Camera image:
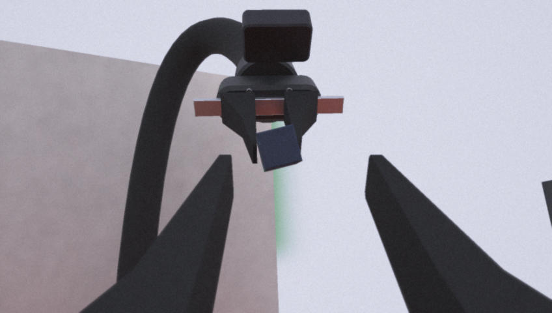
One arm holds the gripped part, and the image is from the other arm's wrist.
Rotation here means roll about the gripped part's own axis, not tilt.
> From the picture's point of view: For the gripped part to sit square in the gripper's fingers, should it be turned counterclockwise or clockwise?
Clockwise
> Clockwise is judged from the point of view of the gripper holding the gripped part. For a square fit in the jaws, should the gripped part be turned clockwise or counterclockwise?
Counterclockwise
